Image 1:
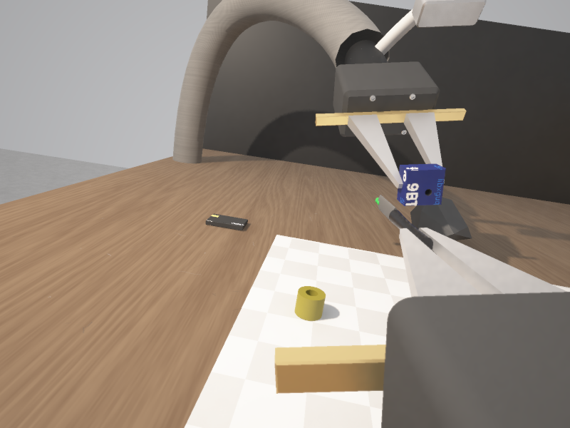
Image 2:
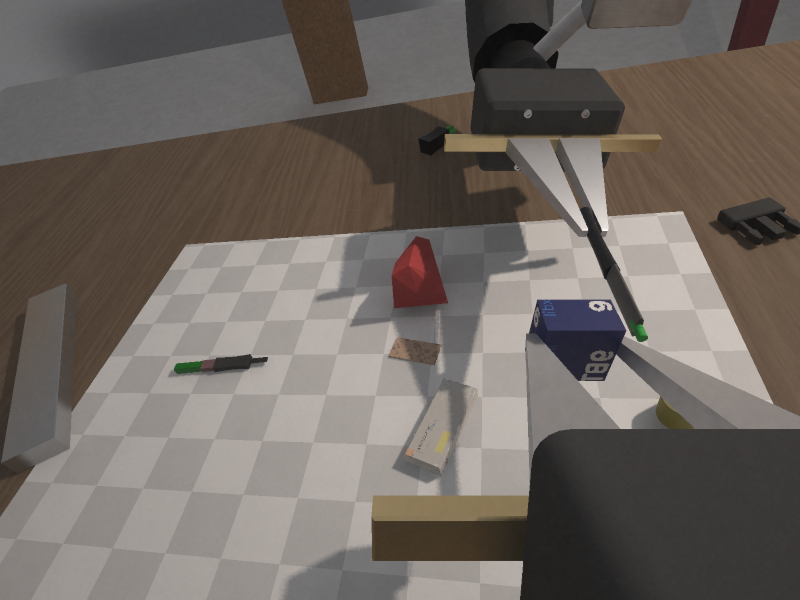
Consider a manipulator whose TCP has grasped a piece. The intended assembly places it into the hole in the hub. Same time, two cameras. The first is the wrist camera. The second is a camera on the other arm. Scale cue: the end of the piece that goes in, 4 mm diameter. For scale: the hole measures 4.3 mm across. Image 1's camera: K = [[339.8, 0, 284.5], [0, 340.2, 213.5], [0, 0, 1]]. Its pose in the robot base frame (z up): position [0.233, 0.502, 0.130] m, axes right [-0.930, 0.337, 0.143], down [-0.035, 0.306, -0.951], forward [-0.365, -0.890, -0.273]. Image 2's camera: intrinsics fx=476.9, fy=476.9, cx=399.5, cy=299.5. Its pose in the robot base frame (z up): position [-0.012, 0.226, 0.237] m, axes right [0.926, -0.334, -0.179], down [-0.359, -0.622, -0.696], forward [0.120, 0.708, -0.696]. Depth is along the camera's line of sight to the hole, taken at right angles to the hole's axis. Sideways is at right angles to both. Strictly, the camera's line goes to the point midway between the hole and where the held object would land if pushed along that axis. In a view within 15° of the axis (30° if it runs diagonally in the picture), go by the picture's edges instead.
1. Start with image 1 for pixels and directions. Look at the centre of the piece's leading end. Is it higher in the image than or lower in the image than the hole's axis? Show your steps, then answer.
Tip at (378, 200), hole at (428, 192)
Gap along the axis ≈ 0.3 mm
Pushed straight in, it lands at (378, 200)
Its miss has a component of 7.9 px toward the bottom of the picture
Scale that way ≈ 1.42 px/mm
Offset = 7.9 / 1.42 = 5.6 mm
Final answer: Lower
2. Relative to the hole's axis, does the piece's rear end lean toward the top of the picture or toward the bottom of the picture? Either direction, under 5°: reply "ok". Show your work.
Tip at (378, 200)
50 mm back along its center line: (402, 223)
If it were straight, that would be at (402, 228)
The difference has a component of 5.1 px toward the top of the picture
At about 1.72 px/mm, that's 5.1 / 1.72 = 3.0 mm
Its rear end leans asin(3.0 / 50) = 3° that way, so its tip points toward the bottom of the picture
Final answer: ok
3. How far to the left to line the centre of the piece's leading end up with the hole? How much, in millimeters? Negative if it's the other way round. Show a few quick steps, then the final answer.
Tip at (378, 200), hole at (428, 192)
Gap along the axis ≈ 0.3 mm
Pushed straight in, it lands at (378, 200)
Its miss has a component of 49.4 px to the left
Scale that way ≈ 1.46 px/mm
Offset = 49.4 / 1.46 = 33.8 mm
Final answer: -33.8
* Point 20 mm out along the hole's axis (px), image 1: (441, 201)
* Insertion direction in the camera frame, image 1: [0.00, -0.34, 0.94]
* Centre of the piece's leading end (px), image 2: (642, 338)
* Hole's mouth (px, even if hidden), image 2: (555, 331)
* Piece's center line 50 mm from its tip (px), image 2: (603, 255)
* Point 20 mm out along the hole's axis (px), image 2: (543, 296)
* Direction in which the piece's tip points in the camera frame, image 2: [-0.01, 0.70, -0.71]
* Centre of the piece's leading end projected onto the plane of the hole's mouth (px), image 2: (642, 339)
